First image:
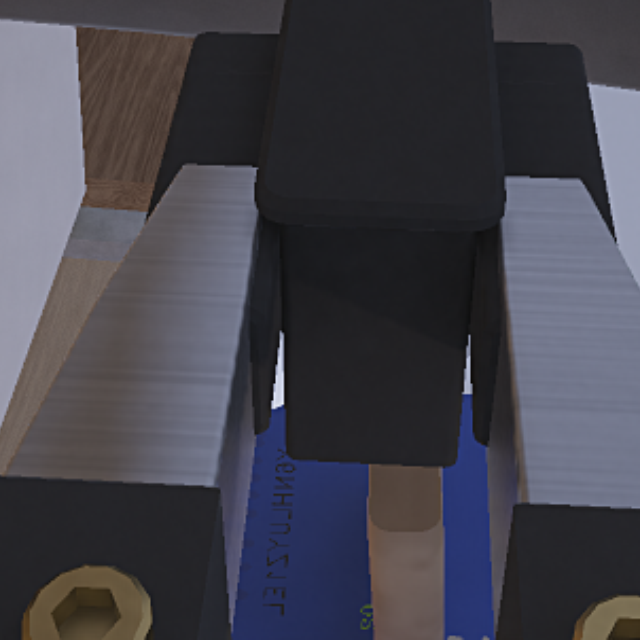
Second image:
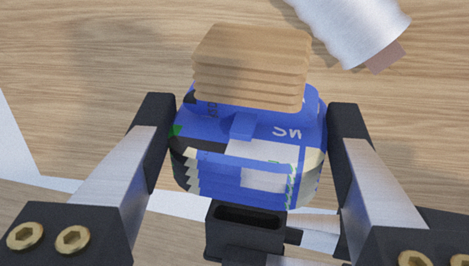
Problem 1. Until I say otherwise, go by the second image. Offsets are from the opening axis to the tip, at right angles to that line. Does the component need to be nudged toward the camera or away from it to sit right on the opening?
Away from it
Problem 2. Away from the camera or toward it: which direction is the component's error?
Toward the camera.
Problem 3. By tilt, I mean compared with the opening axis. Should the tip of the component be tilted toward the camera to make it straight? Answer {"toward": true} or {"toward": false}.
{"toward": true}
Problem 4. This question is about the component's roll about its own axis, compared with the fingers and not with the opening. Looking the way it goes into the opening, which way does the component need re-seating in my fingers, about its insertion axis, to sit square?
Counterclockwise
